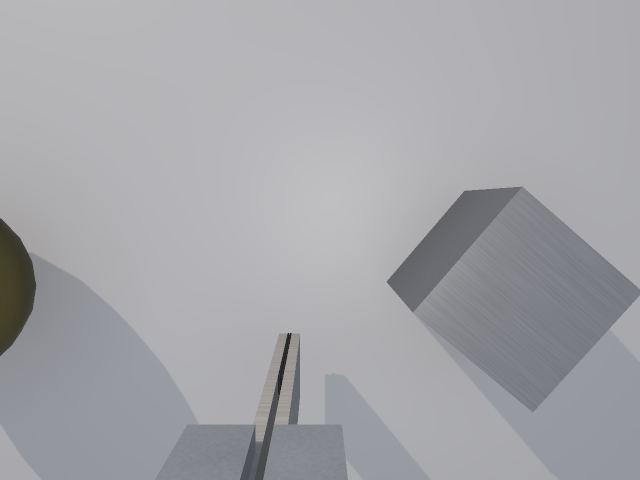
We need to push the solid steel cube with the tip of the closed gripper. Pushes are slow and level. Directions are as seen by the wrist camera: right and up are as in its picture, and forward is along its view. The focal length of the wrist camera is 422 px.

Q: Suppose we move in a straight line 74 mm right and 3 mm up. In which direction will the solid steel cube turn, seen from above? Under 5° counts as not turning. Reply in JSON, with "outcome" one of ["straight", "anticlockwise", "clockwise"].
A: {"outcome": "anticlockwise"}
